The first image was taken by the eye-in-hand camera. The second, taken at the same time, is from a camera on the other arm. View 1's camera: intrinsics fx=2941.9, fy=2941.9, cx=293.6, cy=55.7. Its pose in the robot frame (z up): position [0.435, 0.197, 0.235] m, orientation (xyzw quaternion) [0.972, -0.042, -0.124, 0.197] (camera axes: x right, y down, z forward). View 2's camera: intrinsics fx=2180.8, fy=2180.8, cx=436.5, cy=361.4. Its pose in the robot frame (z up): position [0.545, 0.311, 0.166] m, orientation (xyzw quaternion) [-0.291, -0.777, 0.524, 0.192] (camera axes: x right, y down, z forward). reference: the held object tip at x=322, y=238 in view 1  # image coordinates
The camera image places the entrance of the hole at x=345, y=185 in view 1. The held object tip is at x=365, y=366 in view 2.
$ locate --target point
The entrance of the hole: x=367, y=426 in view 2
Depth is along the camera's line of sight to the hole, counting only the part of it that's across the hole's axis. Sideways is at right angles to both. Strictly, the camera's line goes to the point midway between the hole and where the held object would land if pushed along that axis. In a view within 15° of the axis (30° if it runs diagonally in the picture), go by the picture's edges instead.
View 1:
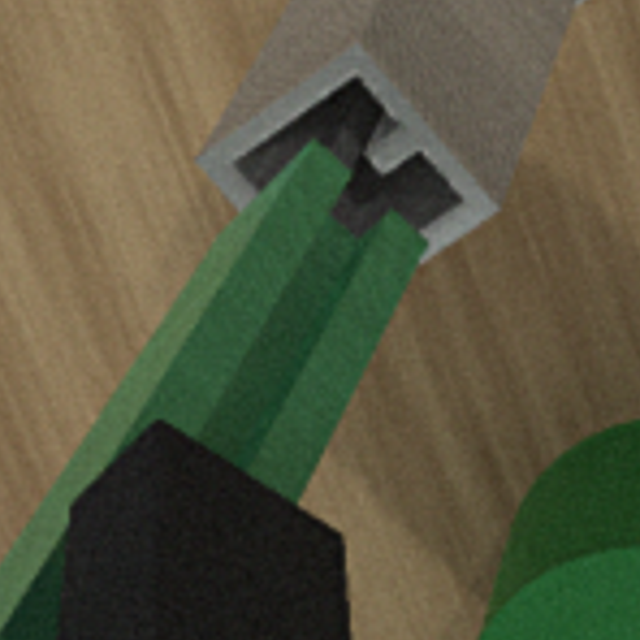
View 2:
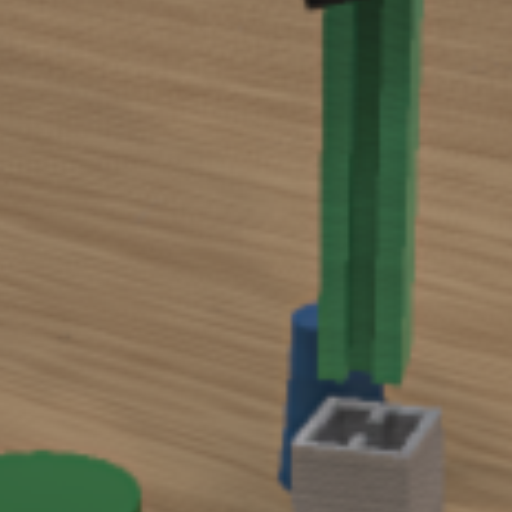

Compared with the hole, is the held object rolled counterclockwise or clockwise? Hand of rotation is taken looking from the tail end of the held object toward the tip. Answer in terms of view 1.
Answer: counterclockwise
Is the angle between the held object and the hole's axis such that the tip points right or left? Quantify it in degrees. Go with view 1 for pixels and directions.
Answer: 2° right
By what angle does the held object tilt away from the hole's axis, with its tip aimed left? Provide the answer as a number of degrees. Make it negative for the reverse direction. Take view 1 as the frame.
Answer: -2
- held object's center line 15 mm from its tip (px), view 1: x=265, y=337
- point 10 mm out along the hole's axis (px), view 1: x=314, y=249
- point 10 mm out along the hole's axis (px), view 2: x=366, y=354
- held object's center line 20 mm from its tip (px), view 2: x=368, y=217
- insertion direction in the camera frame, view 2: [0.01, 0.93, 0.38]
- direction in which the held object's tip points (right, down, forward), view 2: [-0.04, 0.92, 0.39]
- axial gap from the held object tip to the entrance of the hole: 8.4 mm
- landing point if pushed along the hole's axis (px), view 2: x=366, y=426
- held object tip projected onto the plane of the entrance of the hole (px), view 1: x=348, y=185
